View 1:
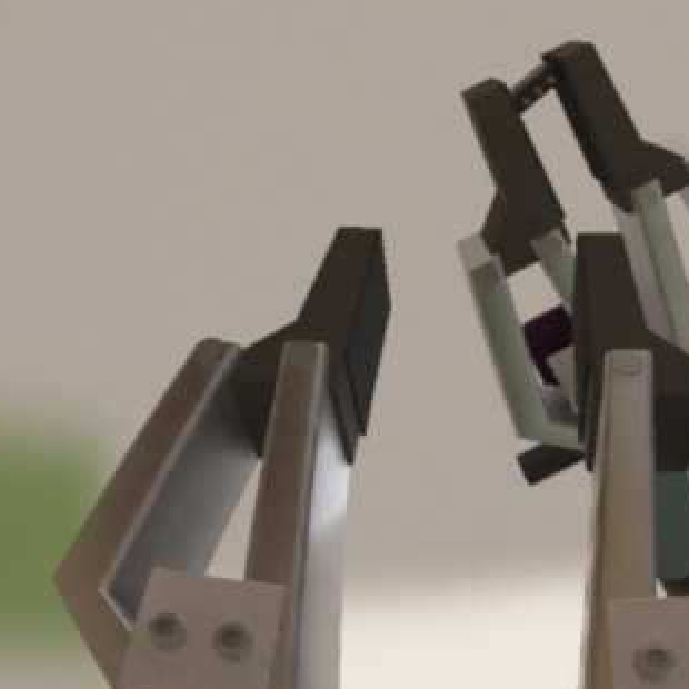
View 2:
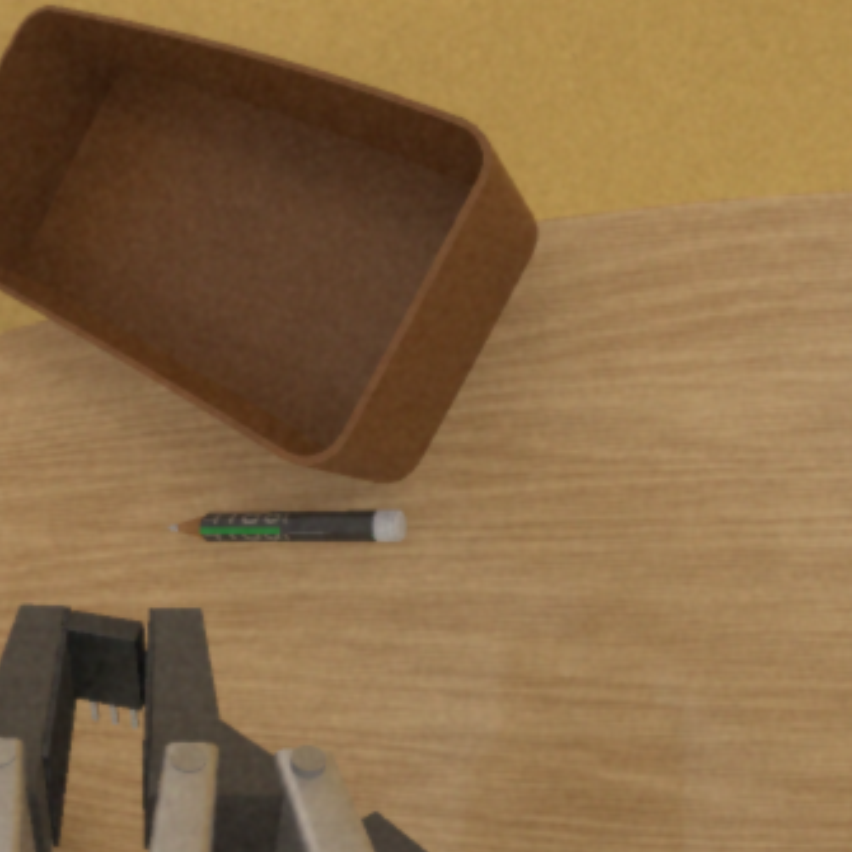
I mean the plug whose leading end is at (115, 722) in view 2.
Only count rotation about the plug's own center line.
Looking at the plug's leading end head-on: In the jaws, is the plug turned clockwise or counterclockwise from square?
counterclockwise
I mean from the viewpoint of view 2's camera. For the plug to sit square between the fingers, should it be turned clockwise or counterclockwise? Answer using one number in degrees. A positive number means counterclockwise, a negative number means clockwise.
15.7
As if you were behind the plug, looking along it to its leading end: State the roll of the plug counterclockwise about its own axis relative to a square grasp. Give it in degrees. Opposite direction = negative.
-15.7
